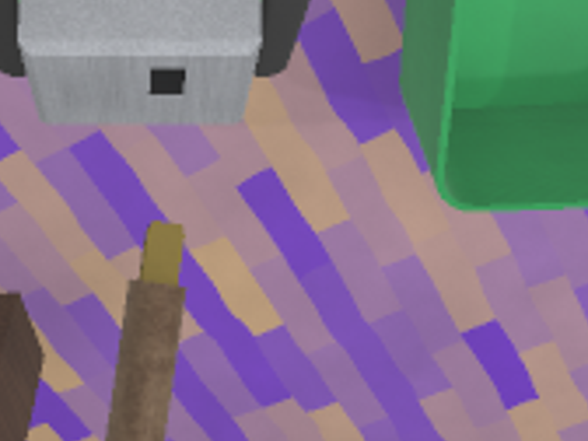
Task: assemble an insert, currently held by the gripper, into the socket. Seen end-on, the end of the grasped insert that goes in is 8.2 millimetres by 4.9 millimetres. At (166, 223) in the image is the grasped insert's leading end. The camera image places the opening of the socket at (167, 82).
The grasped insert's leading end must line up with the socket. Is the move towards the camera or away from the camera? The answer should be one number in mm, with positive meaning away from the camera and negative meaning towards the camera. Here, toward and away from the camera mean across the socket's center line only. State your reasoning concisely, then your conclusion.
Leading end at (166, 223), socket at (167, 82)
Gap along the axis ≈ 22.6 mm
Pushed straight in, it lands at (165, 72)
Its miss has a component of 9.4 px towards the camera
Scale that way ≈ 3.1 px/mm
Offset = 9.4 / 3.1 = 3.0 mm
Answer: 3.0
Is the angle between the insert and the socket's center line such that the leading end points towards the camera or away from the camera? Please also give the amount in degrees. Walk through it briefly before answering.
If it were straight, the insert would be seen about 73° from end-on
It's seen about 86° from end-on
Its rear end leans 86 - 73 = 13° away from the camera, so its leading end points towards the camera
Answer: Towards, 13°
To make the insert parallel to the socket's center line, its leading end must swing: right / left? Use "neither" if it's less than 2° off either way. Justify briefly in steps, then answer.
Leading end at (166, 223)
20 mm back along its center line: (144, 369)
If it were straight, that would be at (166, 369)
The difference has a component of 22.4 px left
At about 7.51 px/mm, that's 22.4 / 7.51 = 3.0 mm
Its rear end leans asin(3.0 / 20) = 9° that way, so its leading end points right
Answer: Left
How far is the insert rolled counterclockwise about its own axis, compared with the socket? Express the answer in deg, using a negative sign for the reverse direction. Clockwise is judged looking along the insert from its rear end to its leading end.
-4
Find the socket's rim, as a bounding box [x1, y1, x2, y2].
[149, 68, 185, 94]
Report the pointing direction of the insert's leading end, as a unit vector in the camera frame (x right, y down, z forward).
[0.14, -0.99, 0.03]
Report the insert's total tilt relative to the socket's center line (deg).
16°
